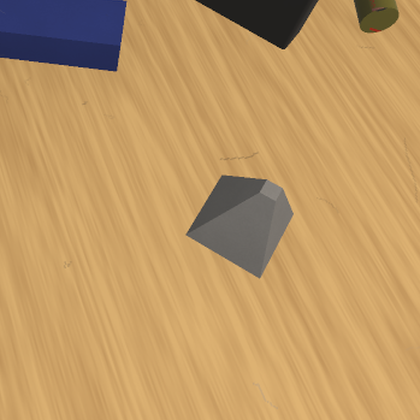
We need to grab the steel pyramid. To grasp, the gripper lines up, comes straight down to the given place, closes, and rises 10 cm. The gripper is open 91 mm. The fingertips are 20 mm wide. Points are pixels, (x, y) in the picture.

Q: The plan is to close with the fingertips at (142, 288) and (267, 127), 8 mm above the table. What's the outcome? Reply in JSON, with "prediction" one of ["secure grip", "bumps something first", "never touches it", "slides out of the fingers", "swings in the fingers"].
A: {"prediction": "secure grip"}
